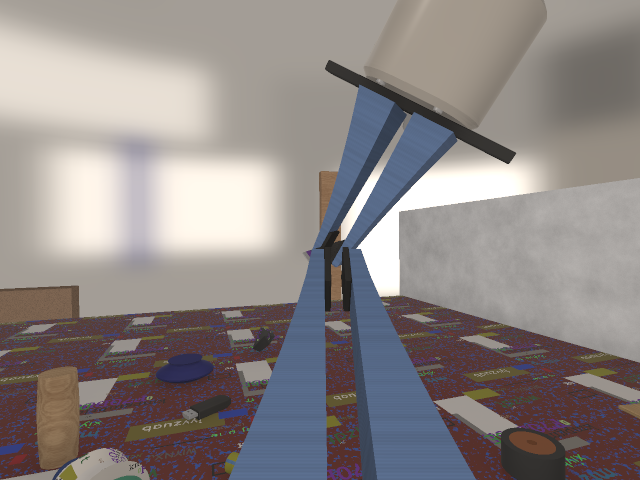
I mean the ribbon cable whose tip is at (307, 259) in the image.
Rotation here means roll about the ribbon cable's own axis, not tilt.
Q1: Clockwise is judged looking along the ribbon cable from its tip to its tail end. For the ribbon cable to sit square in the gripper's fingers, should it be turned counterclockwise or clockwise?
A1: Counterclockwise
